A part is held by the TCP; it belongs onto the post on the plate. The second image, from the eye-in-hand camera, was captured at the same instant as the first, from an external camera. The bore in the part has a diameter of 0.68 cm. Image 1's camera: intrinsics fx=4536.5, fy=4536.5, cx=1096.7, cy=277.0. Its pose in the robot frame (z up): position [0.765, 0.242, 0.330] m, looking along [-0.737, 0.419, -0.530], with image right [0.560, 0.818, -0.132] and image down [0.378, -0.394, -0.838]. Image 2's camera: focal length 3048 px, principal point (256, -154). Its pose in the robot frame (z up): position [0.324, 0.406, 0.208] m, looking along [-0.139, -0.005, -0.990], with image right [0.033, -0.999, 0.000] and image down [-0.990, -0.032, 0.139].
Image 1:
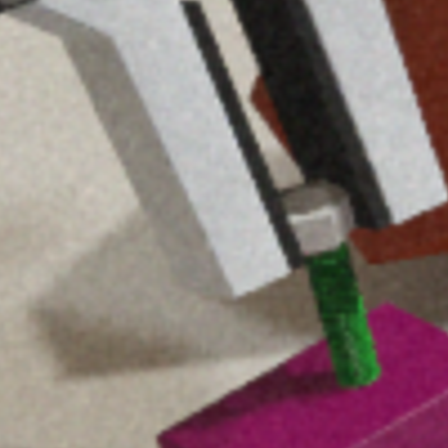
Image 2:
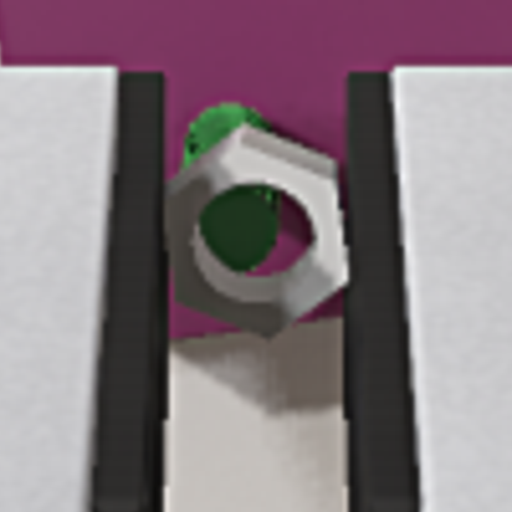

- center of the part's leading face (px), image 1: (312, 236)
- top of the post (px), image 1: (325, 250)
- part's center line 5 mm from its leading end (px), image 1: (305, 202)
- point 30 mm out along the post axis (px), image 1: (272, 48)
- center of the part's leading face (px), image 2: (258, 218)
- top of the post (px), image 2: (227, 228)
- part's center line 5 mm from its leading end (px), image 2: (255, 242)
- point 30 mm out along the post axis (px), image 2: (221, 394)
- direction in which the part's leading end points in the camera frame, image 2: [0.03, -0.14, 0.99]
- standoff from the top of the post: 4 mm
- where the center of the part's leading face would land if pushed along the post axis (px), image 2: (258, 201)
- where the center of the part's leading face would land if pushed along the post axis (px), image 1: (319, 260)

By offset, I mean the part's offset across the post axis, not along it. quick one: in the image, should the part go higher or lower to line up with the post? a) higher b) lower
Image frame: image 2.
b

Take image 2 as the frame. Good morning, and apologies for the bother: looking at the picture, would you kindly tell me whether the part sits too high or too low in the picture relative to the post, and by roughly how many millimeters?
Too high, by 2 mm

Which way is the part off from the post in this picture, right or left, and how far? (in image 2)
Right, 2 mm

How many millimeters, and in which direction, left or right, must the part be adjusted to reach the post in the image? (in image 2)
2 mm, left
